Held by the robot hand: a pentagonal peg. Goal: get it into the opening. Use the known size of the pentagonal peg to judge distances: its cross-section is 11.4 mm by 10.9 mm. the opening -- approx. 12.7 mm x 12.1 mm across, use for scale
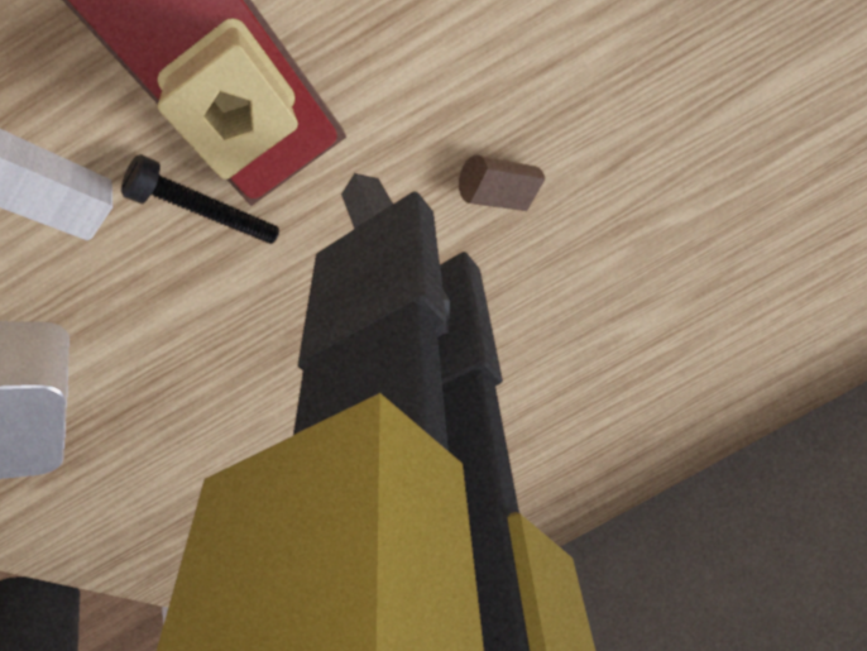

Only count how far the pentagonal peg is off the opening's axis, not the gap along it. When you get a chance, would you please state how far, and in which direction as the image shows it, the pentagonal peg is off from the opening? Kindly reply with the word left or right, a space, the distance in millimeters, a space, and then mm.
right 27.2 mm
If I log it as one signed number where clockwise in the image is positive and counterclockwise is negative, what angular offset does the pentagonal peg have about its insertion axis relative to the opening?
-5°
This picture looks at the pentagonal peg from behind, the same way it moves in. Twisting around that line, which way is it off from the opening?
Counterclockwise.
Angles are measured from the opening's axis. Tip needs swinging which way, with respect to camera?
Toward the camera.
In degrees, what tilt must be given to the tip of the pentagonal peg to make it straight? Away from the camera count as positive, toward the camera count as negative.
-4°
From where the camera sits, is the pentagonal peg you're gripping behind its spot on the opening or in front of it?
Behind
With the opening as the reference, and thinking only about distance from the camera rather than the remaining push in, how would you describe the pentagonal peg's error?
Further from the camera than the target
